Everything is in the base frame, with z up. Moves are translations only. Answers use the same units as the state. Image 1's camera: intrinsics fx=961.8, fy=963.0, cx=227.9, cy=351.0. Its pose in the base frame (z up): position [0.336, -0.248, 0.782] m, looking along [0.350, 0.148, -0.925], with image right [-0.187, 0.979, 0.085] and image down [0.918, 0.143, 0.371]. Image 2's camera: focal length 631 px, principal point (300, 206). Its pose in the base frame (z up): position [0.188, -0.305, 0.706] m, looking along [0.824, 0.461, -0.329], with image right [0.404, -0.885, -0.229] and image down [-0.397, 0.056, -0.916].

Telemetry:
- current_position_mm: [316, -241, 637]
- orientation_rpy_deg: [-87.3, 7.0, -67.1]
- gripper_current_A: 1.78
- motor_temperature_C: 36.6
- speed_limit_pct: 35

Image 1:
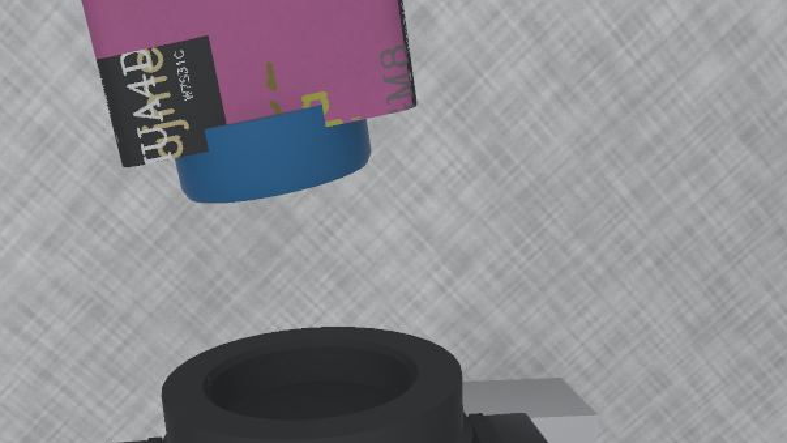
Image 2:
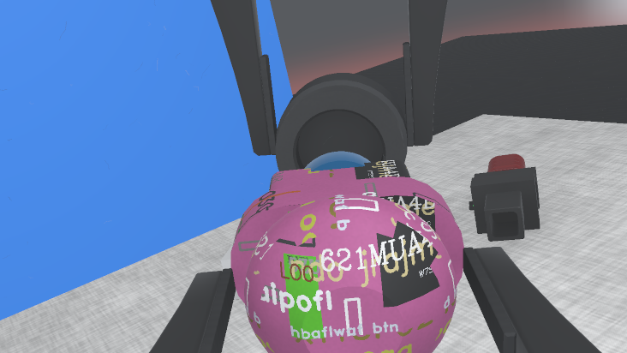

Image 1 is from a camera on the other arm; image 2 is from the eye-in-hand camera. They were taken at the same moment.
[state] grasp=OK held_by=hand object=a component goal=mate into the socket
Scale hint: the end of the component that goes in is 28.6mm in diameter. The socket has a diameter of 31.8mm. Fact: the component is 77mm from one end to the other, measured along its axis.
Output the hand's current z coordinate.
637 mm
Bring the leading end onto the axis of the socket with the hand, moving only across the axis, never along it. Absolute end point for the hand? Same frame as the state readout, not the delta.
[315, -239, 639]
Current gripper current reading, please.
1.78 A
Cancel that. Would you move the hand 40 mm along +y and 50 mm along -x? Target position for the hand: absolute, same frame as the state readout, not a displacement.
[266, -201, 637]
